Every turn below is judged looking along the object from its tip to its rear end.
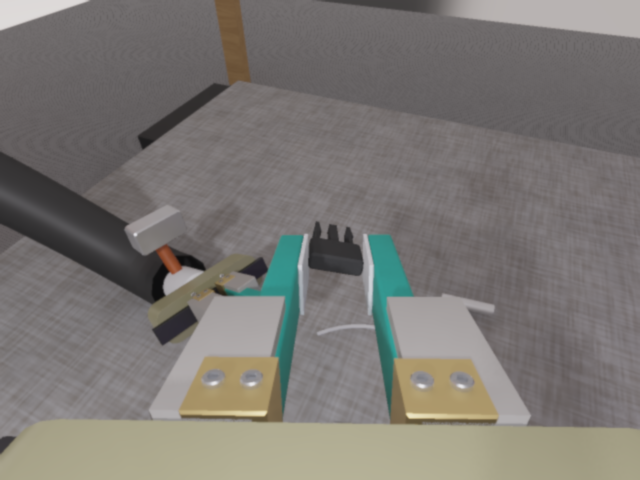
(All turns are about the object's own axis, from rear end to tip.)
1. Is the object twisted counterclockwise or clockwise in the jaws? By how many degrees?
Counterclockwise, 13°
